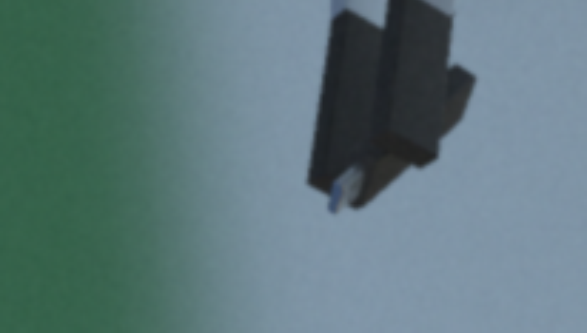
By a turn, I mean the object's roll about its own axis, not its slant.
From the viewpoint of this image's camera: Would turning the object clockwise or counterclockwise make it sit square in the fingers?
Clockwise
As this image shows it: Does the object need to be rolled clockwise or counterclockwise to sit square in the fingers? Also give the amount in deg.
28° clockwise
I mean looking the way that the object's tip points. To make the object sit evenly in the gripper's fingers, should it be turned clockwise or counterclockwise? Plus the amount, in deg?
28° counterclockwise
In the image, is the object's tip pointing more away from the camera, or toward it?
Toward
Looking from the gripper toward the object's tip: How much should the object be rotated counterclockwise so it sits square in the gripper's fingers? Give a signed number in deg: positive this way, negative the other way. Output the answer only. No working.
28
